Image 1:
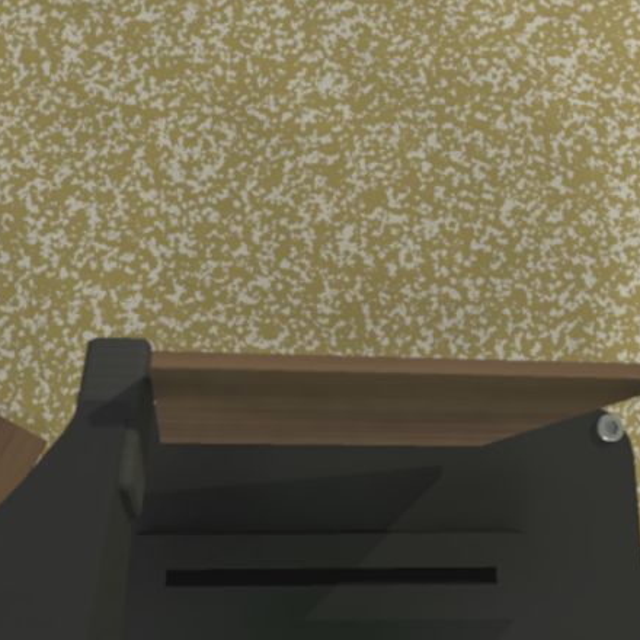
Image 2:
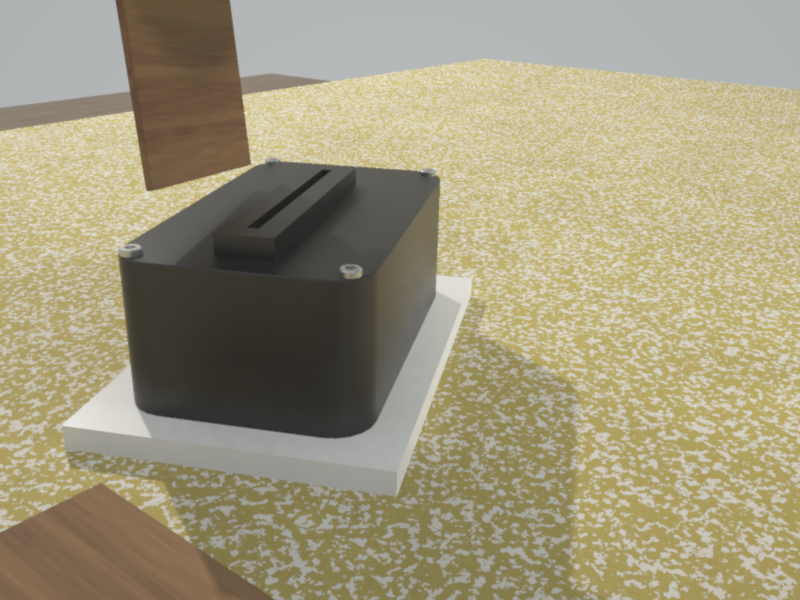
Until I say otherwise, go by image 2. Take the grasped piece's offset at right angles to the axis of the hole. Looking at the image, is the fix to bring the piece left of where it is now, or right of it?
The fix is to bring it right.
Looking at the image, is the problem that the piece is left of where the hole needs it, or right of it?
It's left of it.
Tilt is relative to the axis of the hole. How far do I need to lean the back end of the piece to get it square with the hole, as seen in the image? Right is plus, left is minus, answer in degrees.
4.7°
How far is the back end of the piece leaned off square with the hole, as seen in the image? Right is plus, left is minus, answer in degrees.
-4.7°
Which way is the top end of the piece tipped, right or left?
It's tipped left.
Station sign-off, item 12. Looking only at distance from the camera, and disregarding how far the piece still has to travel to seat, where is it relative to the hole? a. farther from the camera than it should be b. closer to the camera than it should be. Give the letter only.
a
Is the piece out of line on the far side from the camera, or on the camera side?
On the far side from the camera, 8.9 mm.
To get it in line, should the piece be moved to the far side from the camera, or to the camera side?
To the camera side, 8.9 mm.
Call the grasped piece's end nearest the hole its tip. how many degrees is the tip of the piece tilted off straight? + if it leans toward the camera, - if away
+9.2°
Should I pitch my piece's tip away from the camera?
Yes.
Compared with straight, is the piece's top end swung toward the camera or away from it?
The top end is swung away from the camera.
